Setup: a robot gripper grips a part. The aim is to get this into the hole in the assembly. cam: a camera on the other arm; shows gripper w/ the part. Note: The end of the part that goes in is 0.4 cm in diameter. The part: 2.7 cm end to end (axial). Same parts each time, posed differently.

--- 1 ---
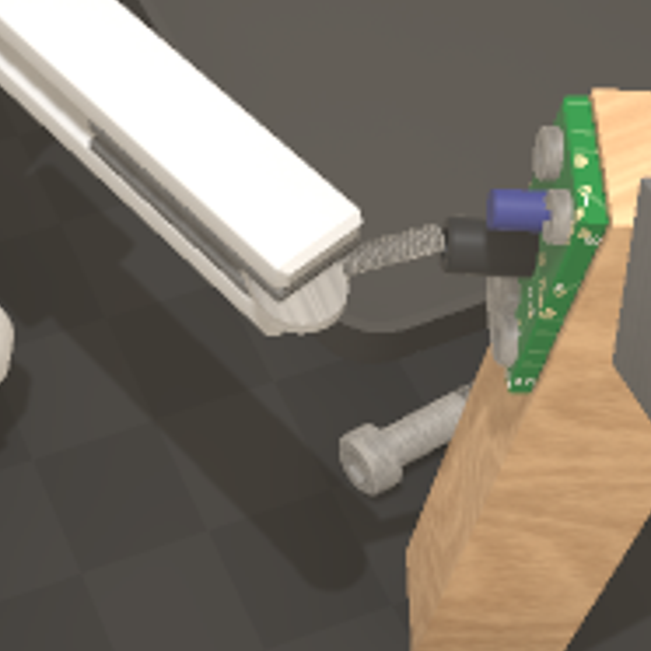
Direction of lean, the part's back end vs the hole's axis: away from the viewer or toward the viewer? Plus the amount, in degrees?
toward, 10°
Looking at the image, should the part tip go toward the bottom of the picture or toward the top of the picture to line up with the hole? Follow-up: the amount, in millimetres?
down, 0.9 mm
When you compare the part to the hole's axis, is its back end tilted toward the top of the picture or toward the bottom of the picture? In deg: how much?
down, 17°
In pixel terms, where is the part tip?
(438, 237)
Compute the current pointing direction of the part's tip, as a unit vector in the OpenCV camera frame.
[0.96, -0.24, 0.12]

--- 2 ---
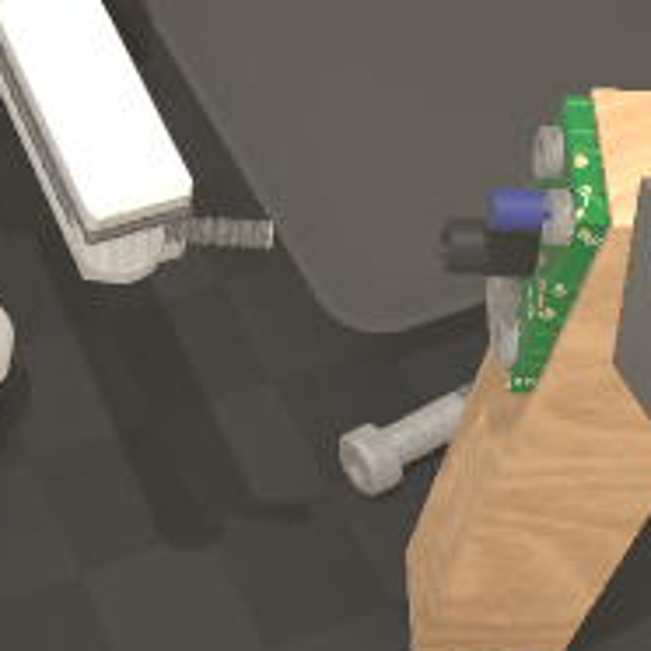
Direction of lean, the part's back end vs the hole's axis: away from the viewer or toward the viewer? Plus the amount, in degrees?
0°
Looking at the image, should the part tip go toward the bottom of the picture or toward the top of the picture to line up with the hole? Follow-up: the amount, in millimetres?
0.0 mm
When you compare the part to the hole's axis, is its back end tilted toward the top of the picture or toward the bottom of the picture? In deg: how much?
0°
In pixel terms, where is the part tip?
(271, 234)
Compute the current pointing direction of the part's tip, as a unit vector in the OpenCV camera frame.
[1.00, 0.06, -0.04]

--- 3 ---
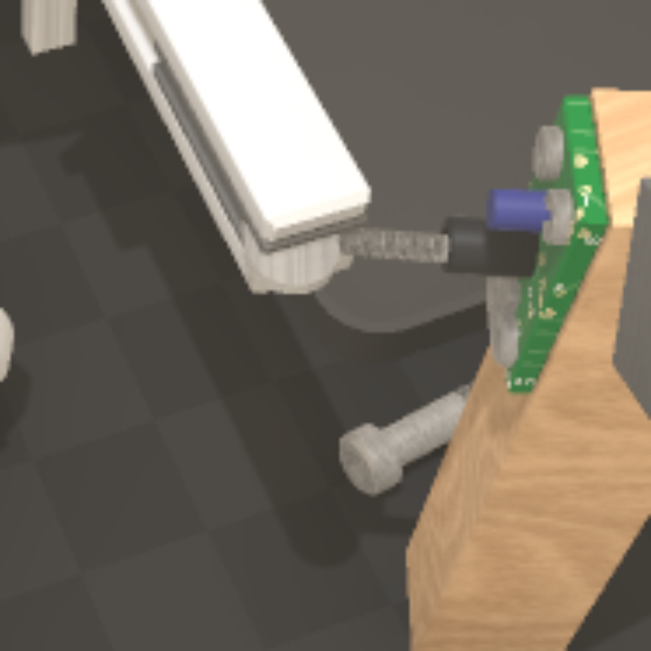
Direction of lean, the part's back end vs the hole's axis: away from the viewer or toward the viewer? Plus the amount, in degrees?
toward, 2°
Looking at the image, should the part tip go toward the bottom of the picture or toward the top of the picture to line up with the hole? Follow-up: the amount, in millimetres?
up, 0.5 mm
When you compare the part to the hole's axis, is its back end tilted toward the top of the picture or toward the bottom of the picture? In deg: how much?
up, 2°
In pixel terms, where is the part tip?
(445, 248)
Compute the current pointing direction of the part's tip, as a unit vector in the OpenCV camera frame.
[1.00, 0.08, -0.01]

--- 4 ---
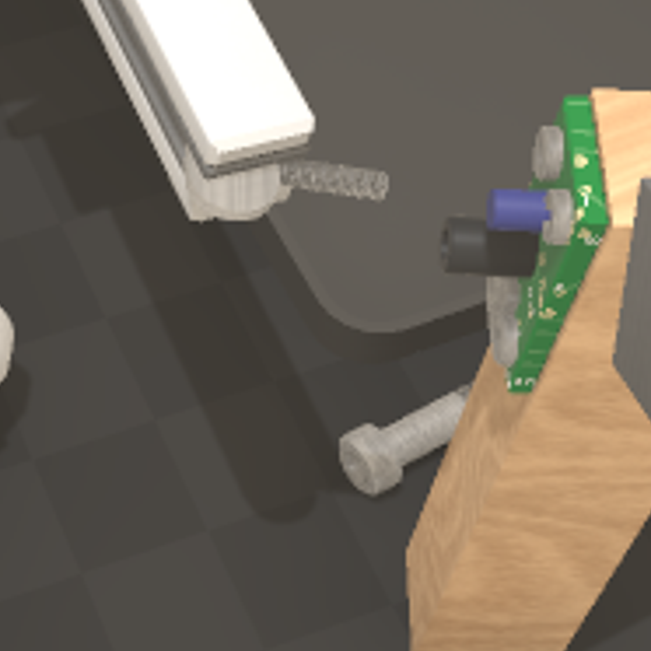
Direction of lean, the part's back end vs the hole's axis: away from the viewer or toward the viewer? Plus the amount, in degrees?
toward, 7°
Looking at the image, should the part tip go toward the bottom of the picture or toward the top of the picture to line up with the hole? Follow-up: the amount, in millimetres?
down, 7.2 mm
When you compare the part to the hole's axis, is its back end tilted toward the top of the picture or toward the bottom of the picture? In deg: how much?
up, 5°
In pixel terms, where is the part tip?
(383, 186)
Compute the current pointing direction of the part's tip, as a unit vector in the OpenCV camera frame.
[0.99, 0.14, 0.08]

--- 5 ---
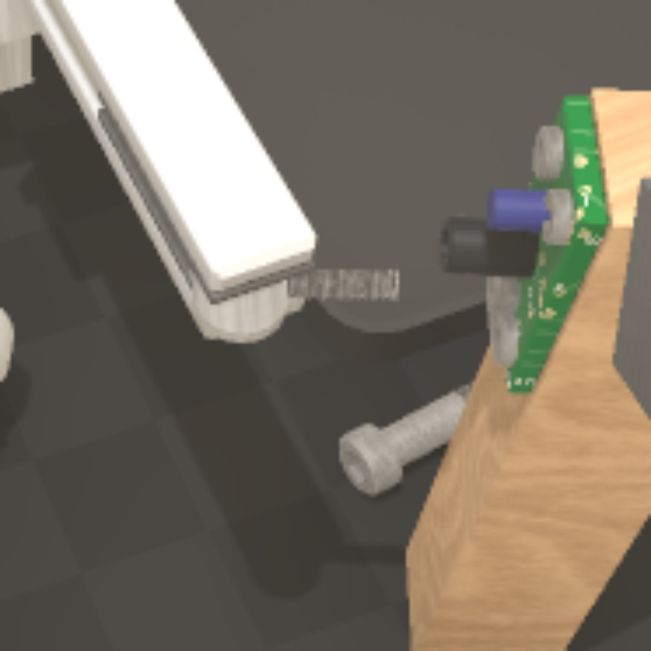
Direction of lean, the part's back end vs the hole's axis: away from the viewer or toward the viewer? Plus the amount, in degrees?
0°
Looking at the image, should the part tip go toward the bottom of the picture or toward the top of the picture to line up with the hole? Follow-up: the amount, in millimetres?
up, 5.6 mm
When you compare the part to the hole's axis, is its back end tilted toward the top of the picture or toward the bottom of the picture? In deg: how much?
down, 3°
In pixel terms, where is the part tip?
(396, 284)
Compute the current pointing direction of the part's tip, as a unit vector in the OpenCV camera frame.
[1.00, 0.01, -0.05]

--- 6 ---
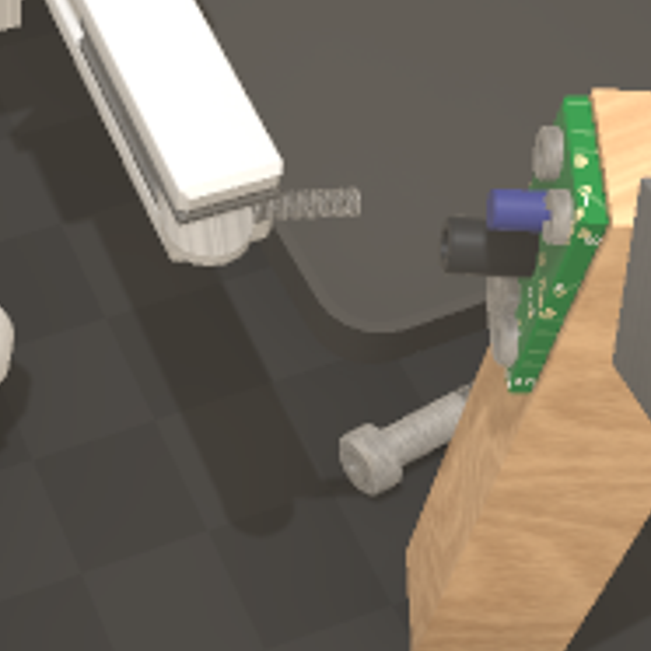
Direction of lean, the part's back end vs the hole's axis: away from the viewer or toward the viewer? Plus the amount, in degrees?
toward, 4°
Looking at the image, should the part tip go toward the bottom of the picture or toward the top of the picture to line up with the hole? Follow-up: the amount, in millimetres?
down, 5.1 mm
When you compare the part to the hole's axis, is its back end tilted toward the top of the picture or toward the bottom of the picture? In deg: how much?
down, 6°
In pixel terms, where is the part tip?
(356, 201)
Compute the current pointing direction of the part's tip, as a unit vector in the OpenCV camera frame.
[1.00, -0.05, 0.03]

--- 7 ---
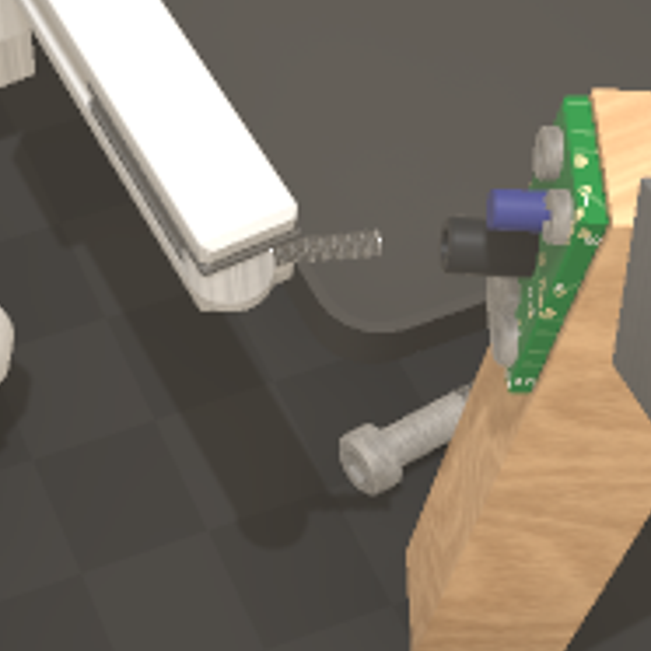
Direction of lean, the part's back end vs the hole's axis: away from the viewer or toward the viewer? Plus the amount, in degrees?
away, 4°
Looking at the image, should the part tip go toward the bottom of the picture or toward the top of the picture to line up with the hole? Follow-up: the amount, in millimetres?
up, 0.3 mm
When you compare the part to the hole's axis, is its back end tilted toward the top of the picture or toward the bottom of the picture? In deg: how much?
down, 8°
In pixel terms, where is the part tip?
(378, 243)
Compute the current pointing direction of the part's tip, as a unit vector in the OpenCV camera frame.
[0.99, -0.08, -0.12]

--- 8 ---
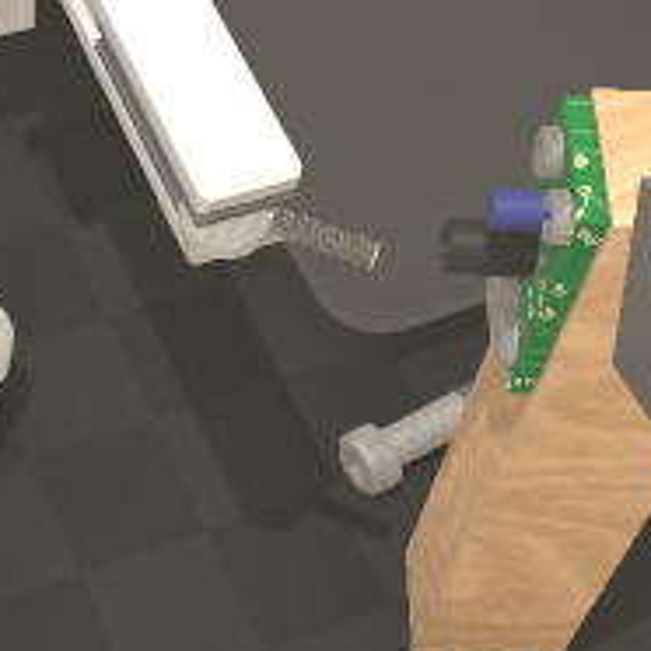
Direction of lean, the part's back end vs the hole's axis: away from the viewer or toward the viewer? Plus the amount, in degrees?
away, 13°
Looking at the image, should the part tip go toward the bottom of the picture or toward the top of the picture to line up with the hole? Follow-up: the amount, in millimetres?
up, 2.1 mm
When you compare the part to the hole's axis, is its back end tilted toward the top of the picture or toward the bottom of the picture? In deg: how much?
up, 17°
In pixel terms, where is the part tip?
(376, 256)
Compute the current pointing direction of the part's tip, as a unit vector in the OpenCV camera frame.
[0.90, 0.35, -0.25]
